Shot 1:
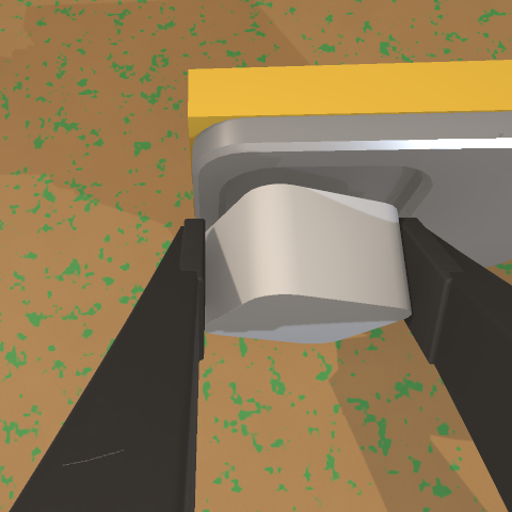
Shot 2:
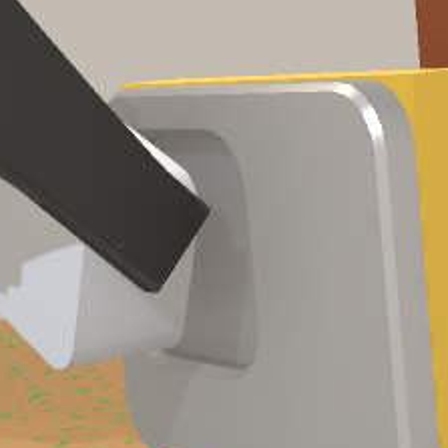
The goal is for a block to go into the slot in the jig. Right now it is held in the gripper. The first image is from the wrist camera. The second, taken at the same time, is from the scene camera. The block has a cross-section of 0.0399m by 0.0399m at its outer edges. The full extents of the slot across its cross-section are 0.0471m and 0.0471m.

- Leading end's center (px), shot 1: [293, 227]
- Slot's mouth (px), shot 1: [314, 214]
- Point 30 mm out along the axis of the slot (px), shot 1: [322, 323]
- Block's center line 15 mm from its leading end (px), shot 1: [297, 282]
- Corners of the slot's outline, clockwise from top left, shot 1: [228, 172], [438, 169], [379, 246], [224, 246]
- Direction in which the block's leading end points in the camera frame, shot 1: [0.02, -0.93, 0.36]
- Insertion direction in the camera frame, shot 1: [0.03, -0.94, 0.35]
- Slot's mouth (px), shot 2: [183, 252]
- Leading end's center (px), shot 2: [140, 231]
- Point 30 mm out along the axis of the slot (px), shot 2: [52, 275]
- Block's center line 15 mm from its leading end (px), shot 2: [76, 242]
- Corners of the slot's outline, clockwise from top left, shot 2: [115, 138], [235, 139], [257, 377], [137, 352]
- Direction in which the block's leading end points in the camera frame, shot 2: [0.80, -0.15, 0.58]
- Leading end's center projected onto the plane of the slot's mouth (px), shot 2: [165, 227]
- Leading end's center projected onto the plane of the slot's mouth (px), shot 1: [292, 206]
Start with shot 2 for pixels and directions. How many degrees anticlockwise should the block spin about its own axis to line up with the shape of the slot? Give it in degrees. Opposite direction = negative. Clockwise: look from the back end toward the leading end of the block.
23.2
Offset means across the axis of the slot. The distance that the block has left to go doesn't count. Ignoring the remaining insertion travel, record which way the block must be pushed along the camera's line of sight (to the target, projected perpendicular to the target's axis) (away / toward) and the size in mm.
Toward, 6 mm
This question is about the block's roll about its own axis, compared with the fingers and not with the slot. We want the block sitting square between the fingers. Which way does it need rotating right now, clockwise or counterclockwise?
It needs rotating counterclockwise, by 23.2°.
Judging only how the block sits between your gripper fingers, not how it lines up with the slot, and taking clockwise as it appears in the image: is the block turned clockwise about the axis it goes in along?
Yes
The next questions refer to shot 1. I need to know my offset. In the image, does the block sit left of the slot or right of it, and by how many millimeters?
Left of it, 5 mm
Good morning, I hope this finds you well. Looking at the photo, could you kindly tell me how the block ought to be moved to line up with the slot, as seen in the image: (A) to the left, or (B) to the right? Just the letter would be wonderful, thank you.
B
